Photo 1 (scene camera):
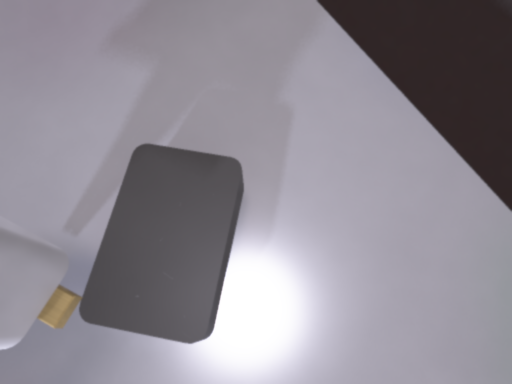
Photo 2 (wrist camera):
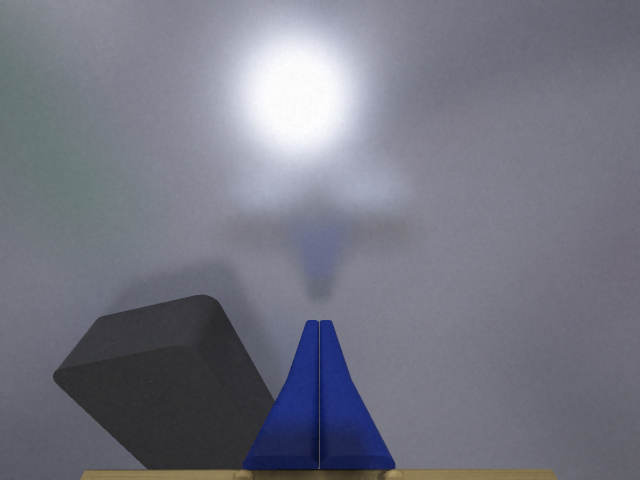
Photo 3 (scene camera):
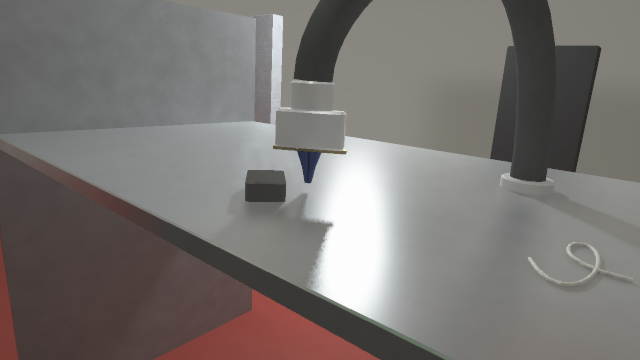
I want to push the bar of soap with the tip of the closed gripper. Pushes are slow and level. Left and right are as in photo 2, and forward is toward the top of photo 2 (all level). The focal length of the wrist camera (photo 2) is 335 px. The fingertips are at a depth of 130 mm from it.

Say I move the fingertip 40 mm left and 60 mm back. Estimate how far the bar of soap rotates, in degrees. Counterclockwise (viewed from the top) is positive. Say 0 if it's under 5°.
-26

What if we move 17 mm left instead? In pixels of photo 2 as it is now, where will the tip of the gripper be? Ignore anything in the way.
(274, 332)

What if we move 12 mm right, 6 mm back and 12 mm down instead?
(346, 321)
